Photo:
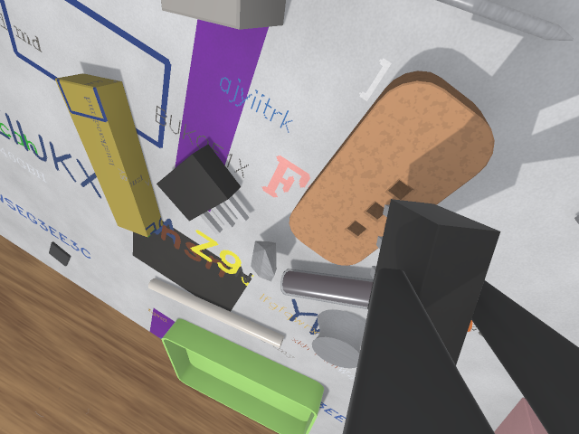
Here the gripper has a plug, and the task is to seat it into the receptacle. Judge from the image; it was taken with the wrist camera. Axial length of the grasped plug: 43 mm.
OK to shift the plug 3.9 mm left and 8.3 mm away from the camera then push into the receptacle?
Not yet. That move goes the wrong way. Swing the plug's back end 21° left and 23° away from the camera, pivoting on its leading end. Twist it 27° clockwise, as seen from its back end. Move the plug 3.9 mm left and 8.3 mm toward the camera. Then guide it straight in.
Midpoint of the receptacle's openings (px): x=376, y=212
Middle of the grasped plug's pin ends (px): x=381, y=241
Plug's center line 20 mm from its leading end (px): x=404, y=264
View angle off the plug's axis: 27°
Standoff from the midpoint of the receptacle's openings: 6.1 mm
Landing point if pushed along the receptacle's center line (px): x=383, y=231
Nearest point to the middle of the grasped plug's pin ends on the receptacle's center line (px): x=374, y=221
